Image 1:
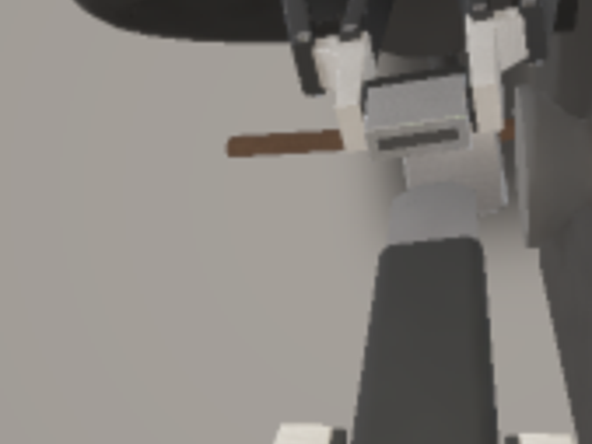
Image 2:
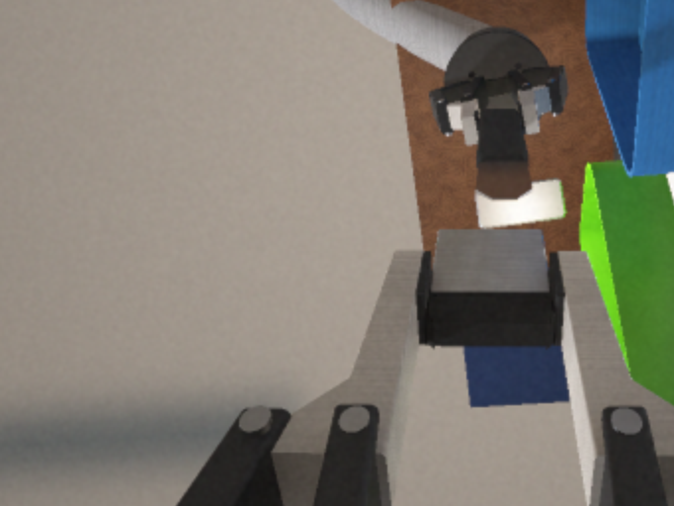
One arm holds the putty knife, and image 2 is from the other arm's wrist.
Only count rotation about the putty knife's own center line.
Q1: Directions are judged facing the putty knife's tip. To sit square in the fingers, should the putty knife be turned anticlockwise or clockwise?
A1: Anticlockwise
